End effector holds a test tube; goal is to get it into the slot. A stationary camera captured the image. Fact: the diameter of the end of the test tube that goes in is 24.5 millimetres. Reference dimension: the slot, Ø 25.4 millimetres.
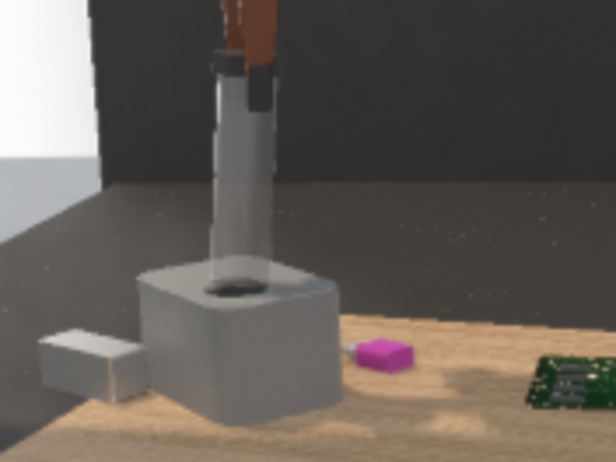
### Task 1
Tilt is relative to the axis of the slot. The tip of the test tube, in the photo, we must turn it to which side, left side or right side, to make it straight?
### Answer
right
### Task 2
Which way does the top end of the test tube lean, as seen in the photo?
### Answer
Right
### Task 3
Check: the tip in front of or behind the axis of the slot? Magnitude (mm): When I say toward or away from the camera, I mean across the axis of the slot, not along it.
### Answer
Hard to tell from this view: somewhere between 19 mm in front and 6 mm behind. A closer look or another angle would help.
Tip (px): [239, 283]
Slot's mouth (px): [236, 288]
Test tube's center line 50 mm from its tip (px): [244, 164]
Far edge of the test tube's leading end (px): [239, 278]
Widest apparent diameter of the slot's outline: 60 px
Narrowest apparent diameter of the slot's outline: 14 px
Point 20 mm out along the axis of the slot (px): [234, 242]
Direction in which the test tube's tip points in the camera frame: [-0.03, 0.99, 0.15]
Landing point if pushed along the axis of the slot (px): [240, 288]
